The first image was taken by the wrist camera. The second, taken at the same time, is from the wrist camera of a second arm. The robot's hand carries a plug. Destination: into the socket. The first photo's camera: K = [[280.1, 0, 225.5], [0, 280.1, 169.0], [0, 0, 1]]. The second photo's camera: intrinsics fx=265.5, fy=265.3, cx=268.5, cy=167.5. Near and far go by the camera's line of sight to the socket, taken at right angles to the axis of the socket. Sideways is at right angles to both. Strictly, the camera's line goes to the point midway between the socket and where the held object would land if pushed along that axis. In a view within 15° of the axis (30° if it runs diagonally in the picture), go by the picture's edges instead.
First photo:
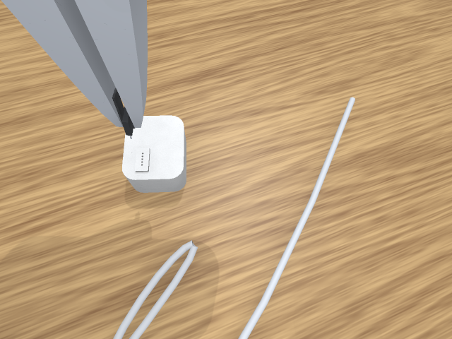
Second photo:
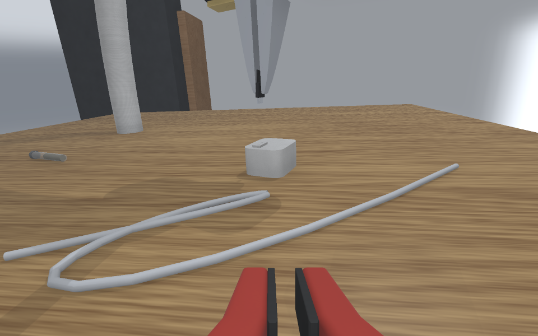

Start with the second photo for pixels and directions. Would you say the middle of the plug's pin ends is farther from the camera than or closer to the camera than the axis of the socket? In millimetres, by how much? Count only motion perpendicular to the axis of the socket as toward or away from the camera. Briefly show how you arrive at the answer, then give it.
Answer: The second photo: tip at [259, 103], socket at [260, 143]
The first photo: tip at [132, 131], socket at [142, 159]
Let g be the gap along the axis, d the offset away from the second photo's camera, and s the offset to the right in the second photo
s ≈ 2.4 mm
In the second photo it looks 44.5 mm out along the axis: 0.98 g + 0.22 d = 44.5
In the first photo it looks 18.6 mm out along the axis: 0.47 g + 0.88 d = 18.6
Solving: g = 46.2 mm, d = -3.5 mm
Answer: Closer, 3.5 mm
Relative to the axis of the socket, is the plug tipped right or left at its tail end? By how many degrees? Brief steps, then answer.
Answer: Tip at [259, 103]
20 mm back along its center line: [260, 84]
If it were straight, that would be at [259, 84]
The difference has a component of 1.6 px right
At about 0.92 px/mm, that's 1.6 / 0.92 = 1.7 mm
Its tail end leans asin(1.7 / 20) = 5° that way, so its tip points left
Answer: Right, 5°
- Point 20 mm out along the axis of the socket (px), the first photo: [136, 147]
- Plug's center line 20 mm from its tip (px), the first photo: [127, 114]
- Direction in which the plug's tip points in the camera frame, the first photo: [-0.15, 0.39, 0.91]
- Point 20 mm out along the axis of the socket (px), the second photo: [259, 126]
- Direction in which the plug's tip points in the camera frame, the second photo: [-0.04, 0.94, 0.35]
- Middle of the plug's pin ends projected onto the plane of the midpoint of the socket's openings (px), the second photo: [262, 144]
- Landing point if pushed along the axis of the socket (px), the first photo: [146, 161]
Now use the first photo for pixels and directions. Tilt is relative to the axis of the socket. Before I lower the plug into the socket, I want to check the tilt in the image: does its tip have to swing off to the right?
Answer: Yes
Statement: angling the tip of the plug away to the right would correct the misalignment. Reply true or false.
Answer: true
